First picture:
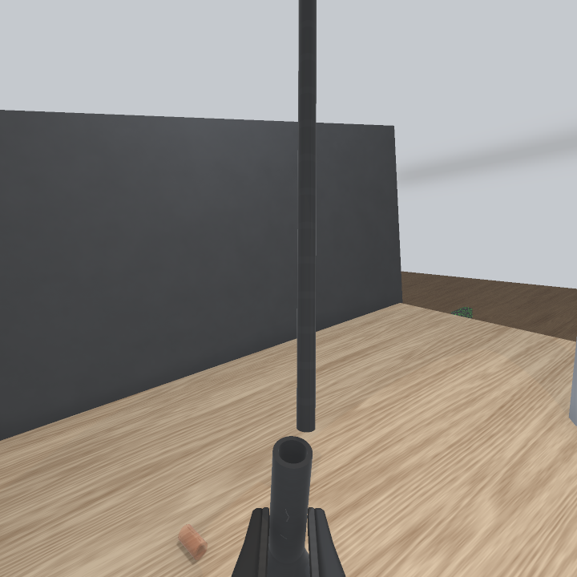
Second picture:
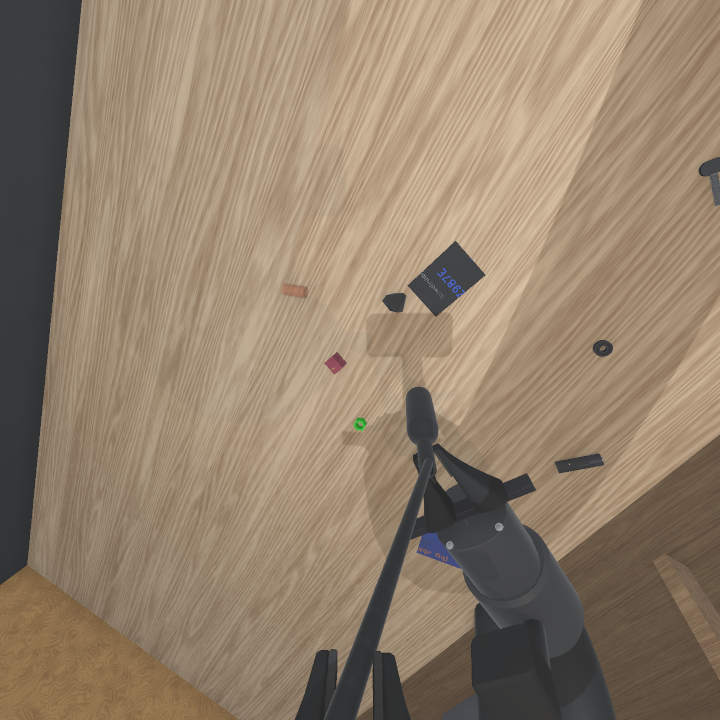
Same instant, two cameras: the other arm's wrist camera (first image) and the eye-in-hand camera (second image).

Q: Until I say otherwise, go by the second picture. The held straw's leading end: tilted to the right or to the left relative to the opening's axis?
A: right
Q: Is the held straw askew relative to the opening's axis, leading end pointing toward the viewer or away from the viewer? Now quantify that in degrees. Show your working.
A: Leading end at (428, 462)
50 mm back along its center line: (416, 498)
If it were straight, that would be at (437, 524)
The difference has a component of 23.9 px toward the viewer
At about 1.98 px/mm, that's 23.9 / 1.98 = 12.1 mm
Its tail end leans asin(12.1 / 50) = 14° that way, so its leading end points away from the viewer
Answer: 14 degrees away
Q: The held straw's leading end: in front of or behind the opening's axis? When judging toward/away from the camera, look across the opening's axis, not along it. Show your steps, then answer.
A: The second picture: leading end at (428, 462), opening at (427, 470)
The first picture: leading end at (305, 427), opening at (292, 451)
Let g be the gap along the axis, d the offset away from the second picture's camera, and s the offset to the right in the second picture
s ≈ 1.1 mm
In the second picture it looks -4.2 mm out along the axis: 0.53 g + 0.85 d = -4.2
In the first picture it looks 5.8 mm out along the axis: 0.72 g - 0.66 d - 0.23 s = 5.8
Solving: g = 2.5 mm, d = -6.5 mm
Answer: in front
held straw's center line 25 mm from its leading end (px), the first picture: (306, 335)
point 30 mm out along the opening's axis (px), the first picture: (299, 343)
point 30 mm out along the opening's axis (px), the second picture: (432, 503)
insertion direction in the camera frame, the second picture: [0.11, -0.26, 0.96]
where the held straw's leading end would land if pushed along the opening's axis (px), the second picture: (428, 460)
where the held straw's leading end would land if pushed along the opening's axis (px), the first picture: (305, 435)
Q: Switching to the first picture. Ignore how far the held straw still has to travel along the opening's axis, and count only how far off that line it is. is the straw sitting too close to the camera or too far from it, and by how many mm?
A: too far from the camera, 5.9 mm
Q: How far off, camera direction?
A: 5.9 mm too far from the camera.
